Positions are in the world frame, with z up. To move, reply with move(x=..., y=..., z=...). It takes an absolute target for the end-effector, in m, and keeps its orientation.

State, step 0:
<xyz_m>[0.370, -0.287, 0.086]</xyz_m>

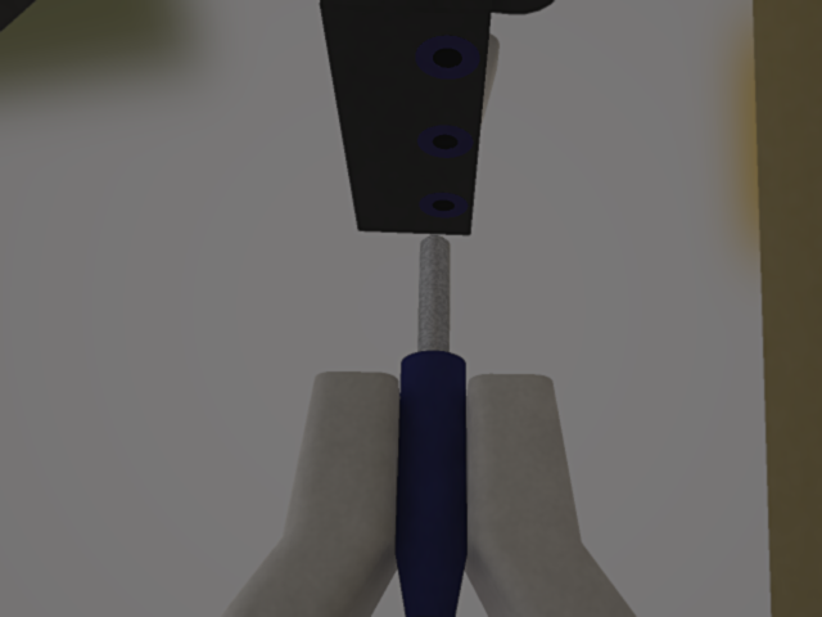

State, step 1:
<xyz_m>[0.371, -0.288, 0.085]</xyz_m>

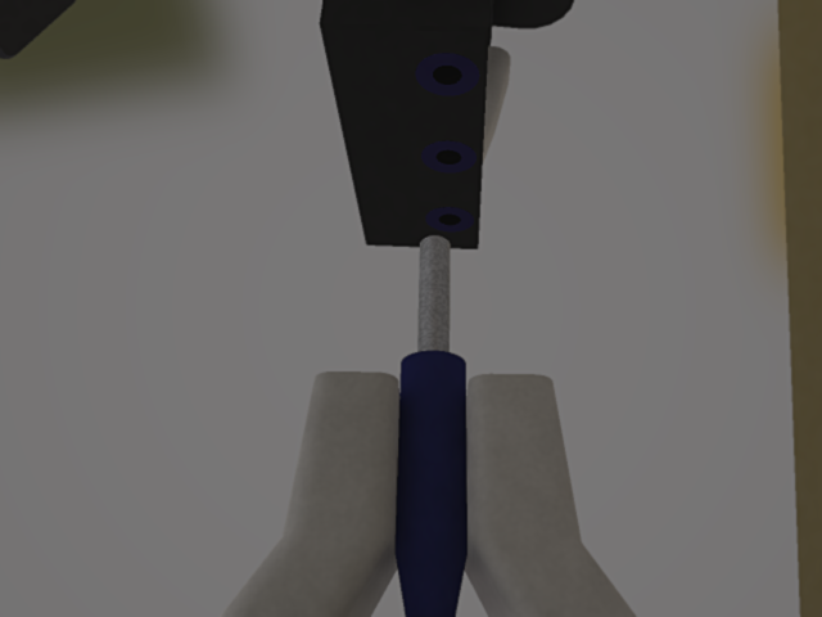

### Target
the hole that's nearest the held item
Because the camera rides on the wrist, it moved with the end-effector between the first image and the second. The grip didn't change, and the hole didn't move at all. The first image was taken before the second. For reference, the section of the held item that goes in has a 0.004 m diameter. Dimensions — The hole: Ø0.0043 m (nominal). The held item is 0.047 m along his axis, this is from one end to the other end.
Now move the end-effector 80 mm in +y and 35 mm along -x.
move(x=0.336, y=-0.208, z=0.085)
